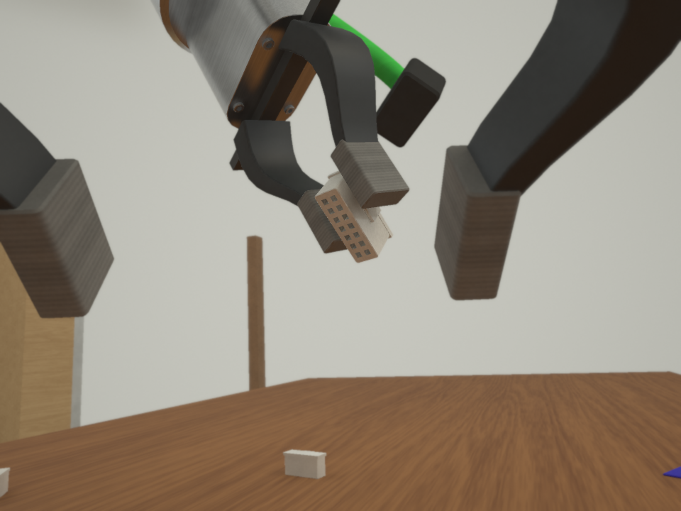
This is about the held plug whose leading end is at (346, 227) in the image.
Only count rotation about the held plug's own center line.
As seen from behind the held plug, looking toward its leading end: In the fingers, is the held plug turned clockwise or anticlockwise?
Anticlockwise
